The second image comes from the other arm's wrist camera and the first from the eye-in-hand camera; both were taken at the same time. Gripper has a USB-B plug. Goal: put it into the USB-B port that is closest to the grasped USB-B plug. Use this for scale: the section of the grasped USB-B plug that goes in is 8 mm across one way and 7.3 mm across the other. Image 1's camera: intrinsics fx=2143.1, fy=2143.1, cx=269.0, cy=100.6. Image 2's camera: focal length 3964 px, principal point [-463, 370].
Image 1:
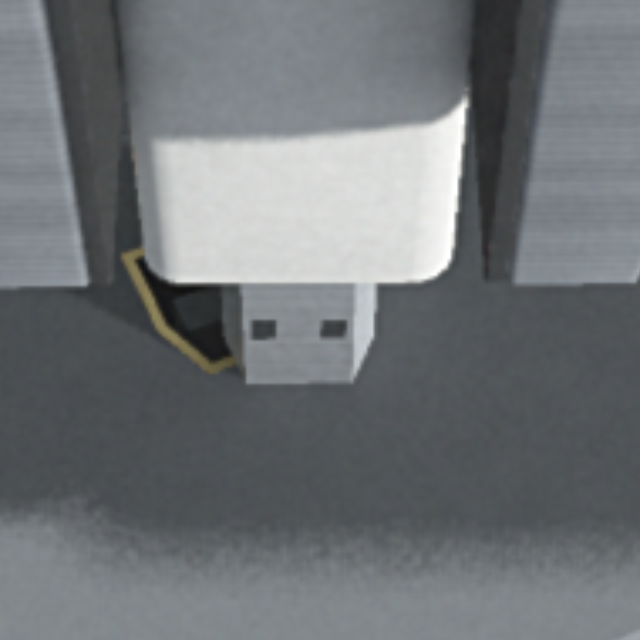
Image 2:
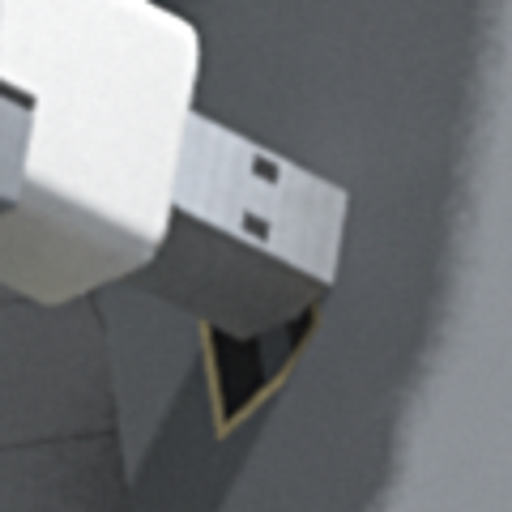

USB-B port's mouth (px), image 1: [233, 287]
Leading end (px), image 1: [298, 325]
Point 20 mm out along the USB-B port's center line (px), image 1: [221, 61]
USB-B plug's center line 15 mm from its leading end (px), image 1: [297, 164]
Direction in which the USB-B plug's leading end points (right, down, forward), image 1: [0.02, 0.60, 0.80]
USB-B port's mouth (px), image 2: [261, 329]
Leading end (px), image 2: [299, 259]
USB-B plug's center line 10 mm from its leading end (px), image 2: [154, 185]
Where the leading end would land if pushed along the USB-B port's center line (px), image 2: [301, 260]
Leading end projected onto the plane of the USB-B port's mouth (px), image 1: [298, 327]
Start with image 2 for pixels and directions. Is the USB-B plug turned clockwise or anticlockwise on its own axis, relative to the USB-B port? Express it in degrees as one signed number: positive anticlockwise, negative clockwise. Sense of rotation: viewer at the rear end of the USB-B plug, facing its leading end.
-25
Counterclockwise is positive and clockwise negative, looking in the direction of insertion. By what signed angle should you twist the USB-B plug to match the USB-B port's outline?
+25°
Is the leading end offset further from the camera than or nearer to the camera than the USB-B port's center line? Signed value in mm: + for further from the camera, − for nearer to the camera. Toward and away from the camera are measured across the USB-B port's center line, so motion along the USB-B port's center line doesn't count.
-0.3
